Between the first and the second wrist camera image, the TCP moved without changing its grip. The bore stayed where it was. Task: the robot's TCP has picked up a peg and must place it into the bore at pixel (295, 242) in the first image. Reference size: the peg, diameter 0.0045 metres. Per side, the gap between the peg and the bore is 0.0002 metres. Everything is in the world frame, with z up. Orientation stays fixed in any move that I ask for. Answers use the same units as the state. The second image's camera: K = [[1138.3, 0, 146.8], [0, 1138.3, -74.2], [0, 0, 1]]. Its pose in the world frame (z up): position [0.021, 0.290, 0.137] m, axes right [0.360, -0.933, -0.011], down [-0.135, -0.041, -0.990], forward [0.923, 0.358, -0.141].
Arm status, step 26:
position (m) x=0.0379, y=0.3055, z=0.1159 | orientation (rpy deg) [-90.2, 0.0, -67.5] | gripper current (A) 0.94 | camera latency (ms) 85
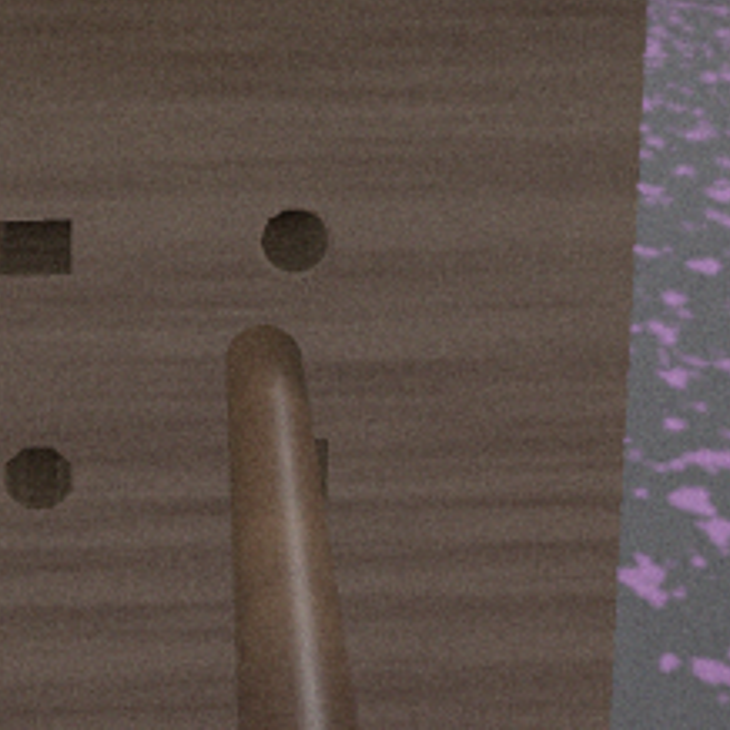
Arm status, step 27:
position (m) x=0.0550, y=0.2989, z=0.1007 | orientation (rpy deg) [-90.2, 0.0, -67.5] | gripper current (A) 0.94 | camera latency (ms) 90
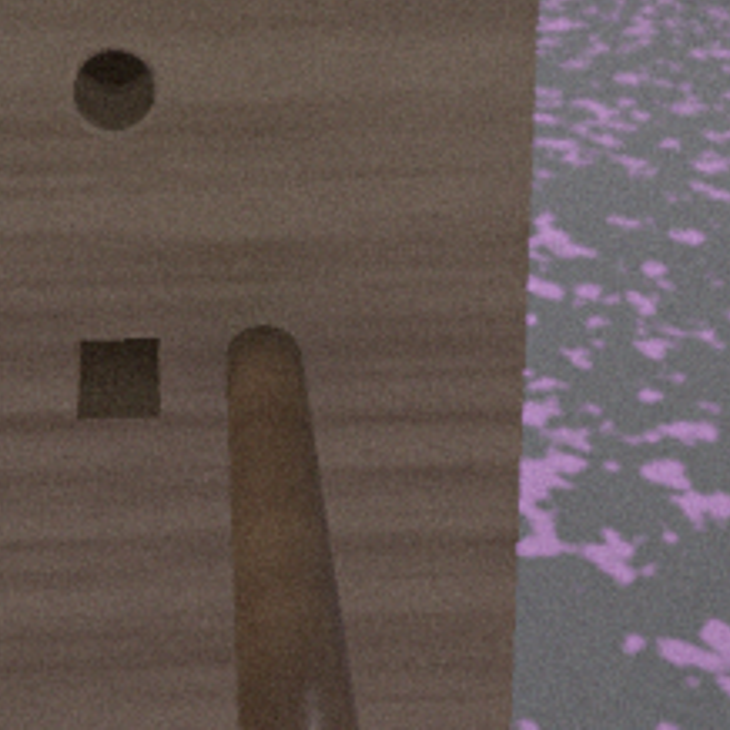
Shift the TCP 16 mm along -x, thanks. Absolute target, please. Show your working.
Now at x=0.0550, y=0.2989, z=0.1007
Move by x=-0.0160, y=0.0000, z=0.0000
x: 0.0550 - 0.0160 = 0.0390
y: 0.2989 + 0.0000 = 0.2989
z: 0.1007 + 0.0000 = 0.1007
Answer: x=0.0390, y=0.2989, z=0.1007
